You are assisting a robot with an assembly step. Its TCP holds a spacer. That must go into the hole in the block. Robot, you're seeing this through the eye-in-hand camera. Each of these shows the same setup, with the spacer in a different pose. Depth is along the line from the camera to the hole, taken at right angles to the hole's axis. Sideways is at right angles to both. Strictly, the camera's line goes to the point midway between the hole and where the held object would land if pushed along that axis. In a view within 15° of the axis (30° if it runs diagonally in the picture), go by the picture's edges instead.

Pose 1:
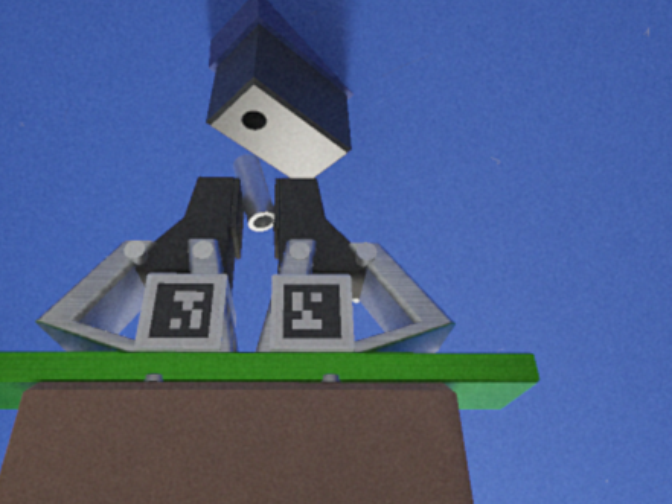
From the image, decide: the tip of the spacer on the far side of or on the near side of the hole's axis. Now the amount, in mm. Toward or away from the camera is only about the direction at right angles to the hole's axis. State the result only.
Near side, 3.8 mm
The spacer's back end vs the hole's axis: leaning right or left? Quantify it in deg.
Right, 15.4°
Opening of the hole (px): (254,120)
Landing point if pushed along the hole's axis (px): (251,110)
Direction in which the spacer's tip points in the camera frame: [-0.28, -0.72, 0.63]

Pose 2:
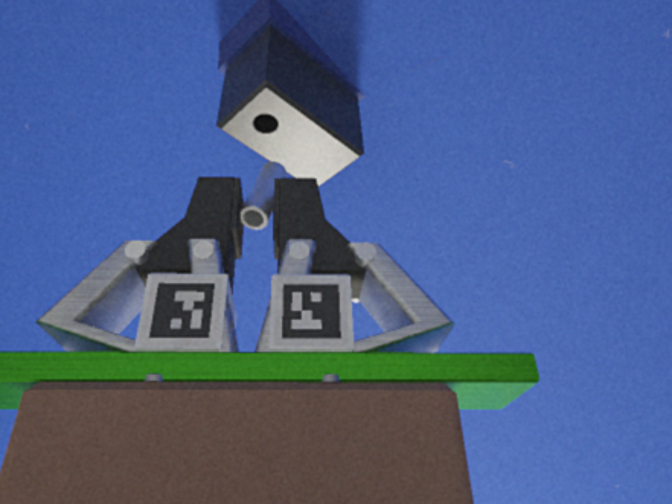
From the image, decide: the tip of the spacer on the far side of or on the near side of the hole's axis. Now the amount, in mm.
Far side, 0.2 mm
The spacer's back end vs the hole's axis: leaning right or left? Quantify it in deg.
Left, 12.7°
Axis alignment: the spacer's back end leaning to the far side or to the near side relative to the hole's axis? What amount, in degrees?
Near side, 10.2°
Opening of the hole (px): (265,123)
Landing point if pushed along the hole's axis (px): (276,125)
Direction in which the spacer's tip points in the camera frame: [0.19, -0.57, 0.80]

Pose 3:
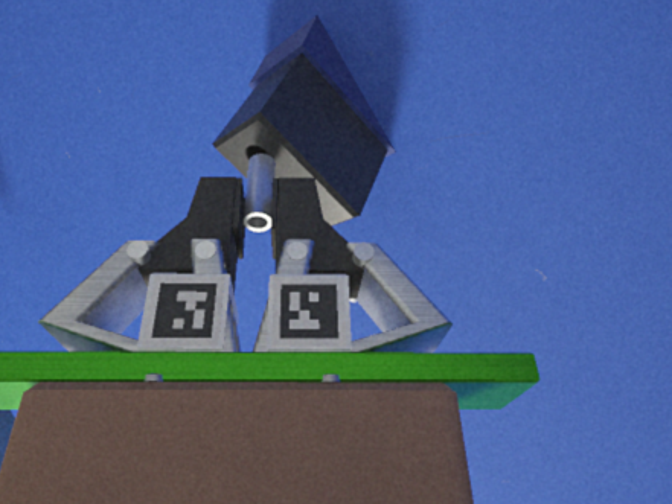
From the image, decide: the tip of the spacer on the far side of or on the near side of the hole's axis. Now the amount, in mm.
Near side, 2.1 mm
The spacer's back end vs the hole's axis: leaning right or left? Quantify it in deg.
Right, 19.2°
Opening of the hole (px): (257,156)
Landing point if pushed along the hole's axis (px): (266,156)
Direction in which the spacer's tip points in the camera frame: [-0.01, -0.73, 0.68]

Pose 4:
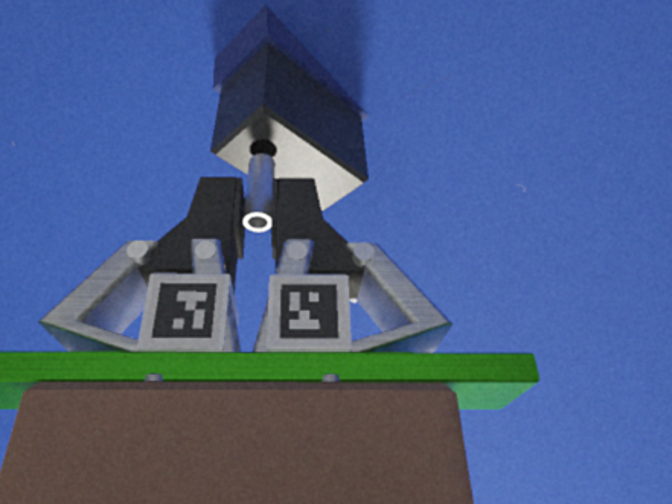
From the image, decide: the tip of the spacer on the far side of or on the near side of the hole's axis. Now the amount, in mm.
0.0 mm
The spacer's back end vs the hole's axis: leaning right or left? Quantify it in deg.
0.0°
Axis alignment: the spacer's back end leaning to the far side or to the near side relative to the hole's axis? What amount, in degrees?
0.0°
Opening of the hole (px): (263,149)
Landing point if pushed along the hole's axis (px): (263,149)
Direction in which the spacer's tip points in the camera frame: [-0.01, -0.73, 0.68]

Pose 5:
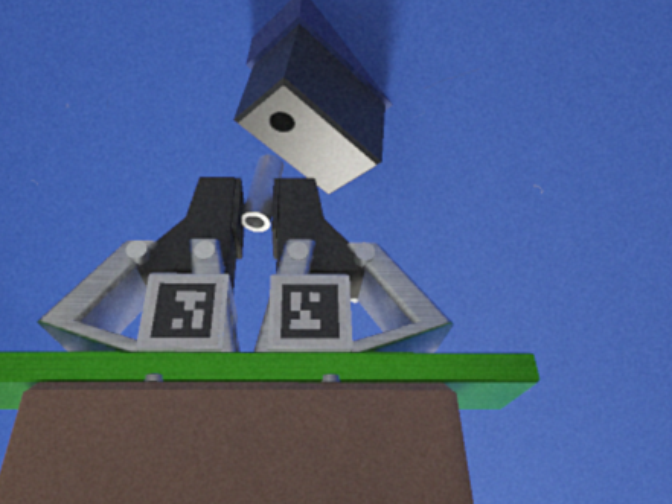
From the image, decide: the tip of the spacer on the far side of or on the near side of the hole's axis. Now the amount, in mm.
Far side, 0.1 mm
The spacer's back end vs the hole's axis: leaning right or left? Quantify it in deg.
Left, 0.1°
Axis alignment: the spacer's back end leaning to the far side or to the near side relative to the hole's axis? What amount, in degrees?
Far side, 0.2°
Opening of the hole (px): (282,122)
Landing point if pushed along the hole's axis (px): (282,122)
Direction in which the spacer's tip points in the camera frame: [0.13, -0.72, 0.68]

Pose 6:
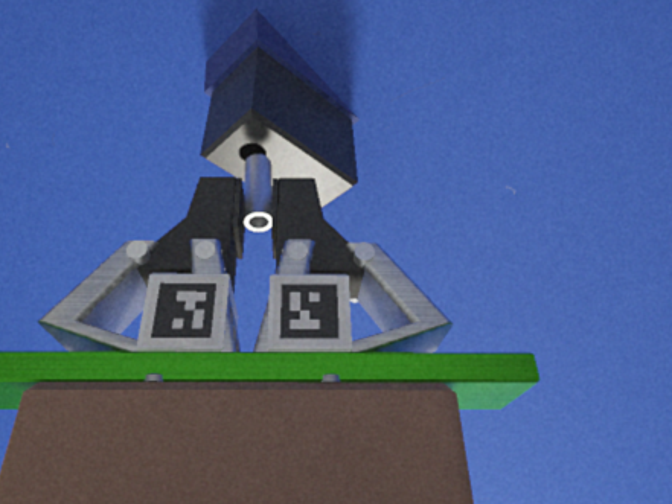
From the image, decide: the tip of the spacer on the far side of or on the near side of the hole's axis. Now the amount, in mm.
Near side, 1.7 mm
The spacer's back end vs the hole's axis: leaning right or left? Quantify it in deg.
Right, 3.7°
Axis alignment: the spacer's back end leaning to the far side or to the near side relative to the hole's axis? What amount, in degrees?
Near side, 1.1°
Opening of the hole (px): (252,153)
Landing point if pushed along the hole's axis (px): (259,149)
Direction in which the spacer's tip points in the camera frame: [-0.08, -0.73, 0.68]

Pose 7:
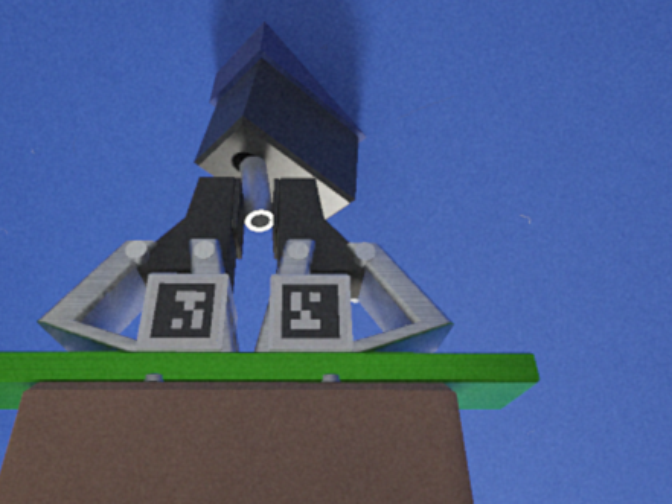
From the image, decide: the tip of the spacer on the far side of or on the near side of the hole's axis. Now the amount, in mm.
Near side, 0.9 mm
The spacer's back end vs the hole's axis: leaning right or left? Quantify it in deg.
Right, 14.0°
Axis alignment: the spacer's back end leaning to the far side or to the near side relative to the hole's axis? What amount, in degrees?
Near side, 5.0°
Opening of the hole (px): (245,162)
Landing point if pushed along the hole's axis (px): (254,163)
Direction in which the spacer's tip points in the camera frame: [-0.16, -0.68, 0.72]
